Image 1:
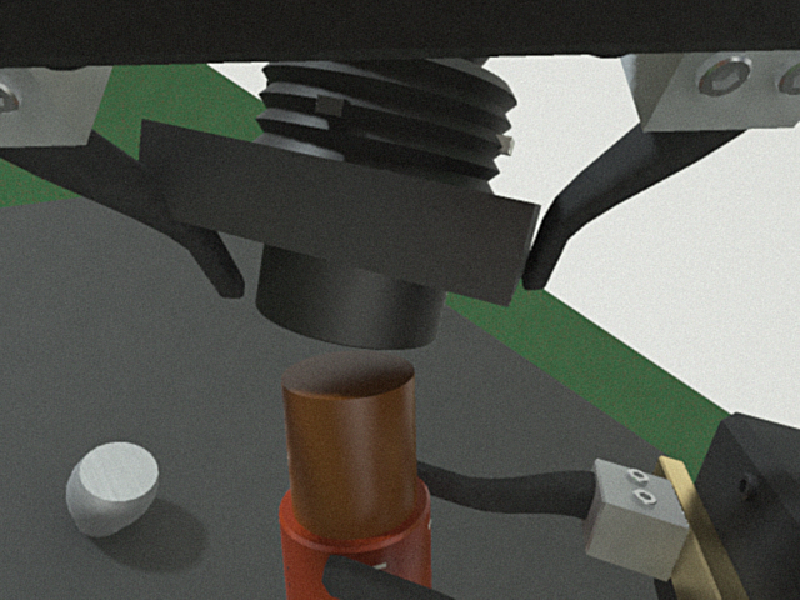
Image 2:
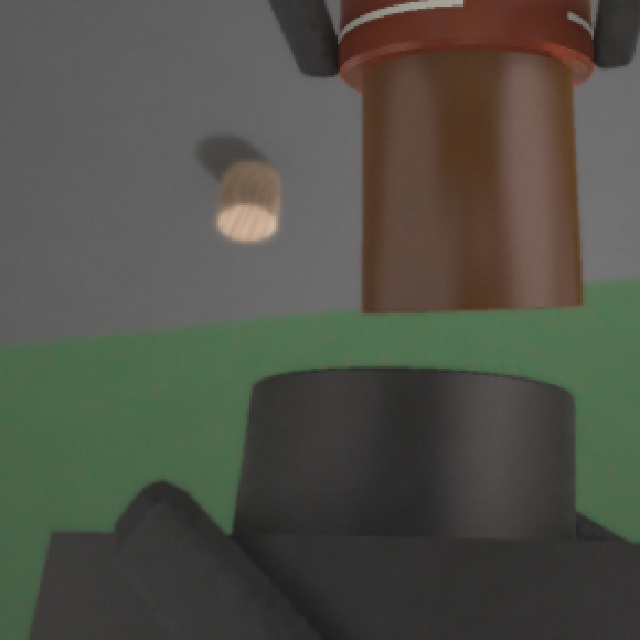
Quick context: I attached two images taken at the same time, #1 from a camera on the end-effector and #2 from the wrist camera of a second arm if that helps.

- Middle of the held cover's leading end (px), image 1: [348, 316]
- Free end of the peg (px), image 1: [348, 372]
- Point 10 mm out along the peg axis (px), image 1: [345, 317]
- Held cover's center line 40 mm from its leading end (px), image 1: [391, 89]
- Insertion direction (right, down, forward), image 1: [0.02, 0.97, 0.24]
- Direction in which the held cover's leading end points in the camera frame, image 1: [-0.21, 0.95, 0.23]
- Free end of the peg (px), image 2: [473, 310]
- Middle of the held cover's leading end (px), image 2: [416, 394]
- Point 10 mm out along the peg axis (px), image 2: [476, 409]
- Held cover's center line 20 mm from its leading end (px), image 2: [402, 610]
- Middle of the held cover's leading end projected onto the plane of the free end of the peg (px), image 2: [415, 312]
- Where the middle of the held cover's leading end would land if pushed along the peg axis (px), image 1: [350, 359]

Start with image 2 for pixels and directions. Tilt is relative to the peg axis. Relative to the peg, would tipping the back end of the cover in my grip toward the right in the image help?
Yes

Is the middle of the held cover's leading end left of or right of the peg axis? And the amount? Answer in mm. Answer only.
Left, 6.2 mm

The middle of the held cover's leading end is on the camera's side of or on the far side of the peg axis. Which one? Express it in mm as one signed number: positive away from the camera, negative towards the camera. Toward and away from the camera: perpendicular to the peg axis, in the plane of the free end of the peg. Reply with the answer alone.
2.4

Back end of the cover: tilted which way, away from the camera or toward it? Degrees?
Toward the camera, 13°

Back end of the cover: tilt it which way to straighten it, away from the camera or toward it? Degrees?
Away from the camera, 13°

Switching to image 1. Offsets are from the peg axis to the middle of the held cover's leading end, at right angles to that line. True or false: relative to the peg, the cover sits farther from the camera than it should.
True

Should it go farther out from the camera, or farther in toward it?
Farther in toward the camera, 6.6 mm.
